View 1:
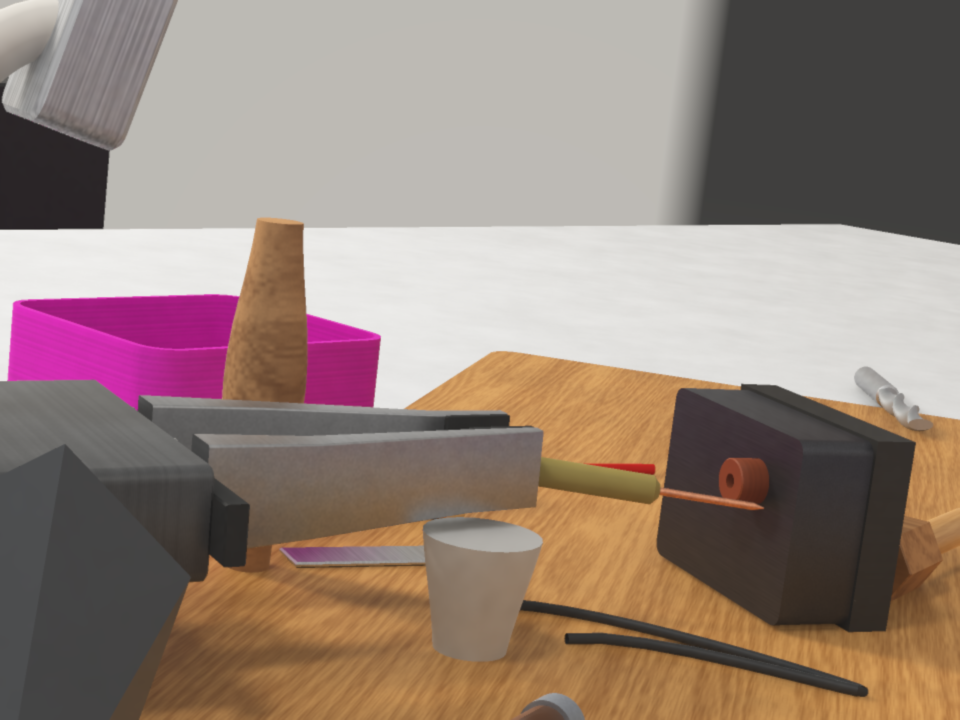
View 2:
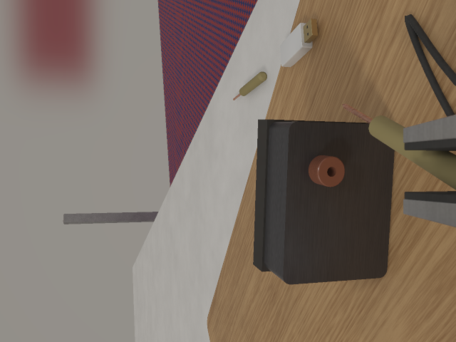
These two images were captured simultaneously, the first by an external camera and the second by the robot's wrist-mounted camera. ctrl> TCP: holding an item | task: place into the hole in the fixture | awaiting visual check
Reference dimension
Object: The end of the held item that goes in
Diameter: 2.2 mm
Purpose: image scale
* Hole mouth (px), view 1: (730, 480)
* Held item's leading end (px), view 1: (763, 508)
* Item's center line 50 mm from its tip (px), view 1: (597, 481)
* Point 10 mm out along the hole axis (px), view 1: (701, 480)
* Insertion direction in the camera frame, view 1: [0.92, 0.04, 0.40]
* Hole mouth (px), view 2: (331, 171)
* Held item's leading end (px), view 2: (342, 104)
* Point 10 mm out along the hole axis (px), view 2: (342, 174)
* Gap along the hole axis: 7 mm
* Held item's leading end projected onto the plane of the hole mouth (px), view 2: (334, 104)
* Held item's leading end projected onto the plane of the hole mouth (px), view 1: (783, 508)
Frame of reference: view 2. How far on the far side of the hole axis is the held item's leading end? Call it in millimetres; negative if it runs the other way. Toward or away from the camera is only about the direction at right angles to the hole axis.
-1
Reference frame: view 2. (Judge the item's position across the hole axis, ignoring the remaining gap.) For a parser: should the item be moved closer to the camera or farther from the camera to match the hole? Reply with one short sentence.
It should be moved farther from the camera.
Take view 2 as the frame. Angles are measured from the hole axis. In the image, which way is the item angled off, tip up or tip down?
Tip up
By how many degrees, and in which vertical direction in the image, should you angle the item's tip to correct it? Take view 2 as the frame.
17° down
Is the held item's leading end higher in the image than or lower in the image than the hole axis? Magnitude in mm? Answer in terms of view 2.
Higher, 31 mm
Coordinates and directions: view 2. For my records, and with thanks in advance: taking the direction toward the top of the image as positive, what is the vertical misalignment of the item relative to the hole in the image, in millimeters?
+31 mm
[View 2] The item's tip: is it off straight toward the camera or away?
Away, by 4°.
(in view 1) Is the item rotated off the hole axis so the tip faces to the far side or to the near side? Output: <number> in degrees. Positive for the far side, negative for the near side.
-15
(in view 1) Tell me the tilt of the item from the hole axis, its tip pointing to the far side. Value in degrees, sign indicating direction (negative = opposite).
-15
